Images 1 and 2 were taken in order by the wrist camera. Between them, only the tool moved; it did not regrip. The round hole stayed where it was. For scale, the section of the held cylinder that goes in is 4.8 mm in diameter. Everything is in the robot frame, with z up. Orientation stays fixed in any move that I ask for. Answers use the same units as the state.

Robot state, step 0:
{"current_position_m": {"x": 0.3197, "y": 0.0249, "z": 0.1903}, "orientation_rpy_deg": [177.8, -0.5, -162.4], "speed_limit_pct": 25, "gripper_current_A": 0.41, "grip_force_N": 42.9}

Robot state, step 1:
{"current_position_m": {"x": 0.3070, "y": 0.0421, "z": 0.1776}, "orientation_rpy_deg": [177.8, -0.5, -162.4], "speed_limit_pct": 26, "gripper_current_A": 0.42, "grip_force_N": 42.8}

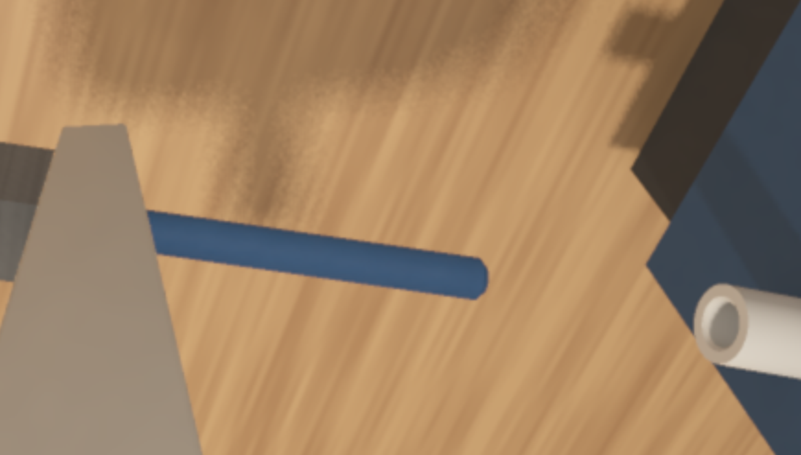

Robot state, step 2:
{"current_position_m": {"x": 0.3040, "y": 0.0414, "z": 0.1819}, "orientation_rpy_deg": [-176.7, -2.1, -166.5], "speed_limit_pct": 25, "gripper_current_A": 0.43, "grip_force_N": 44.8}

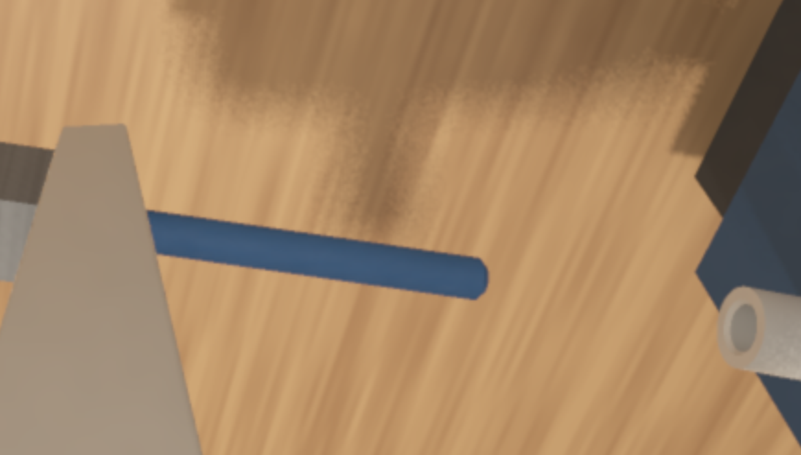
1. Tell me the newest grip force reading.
44.8 N
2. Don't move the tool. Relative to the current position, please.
{"x": 0.0000, "y": 0.0000, "z": 0.0000}
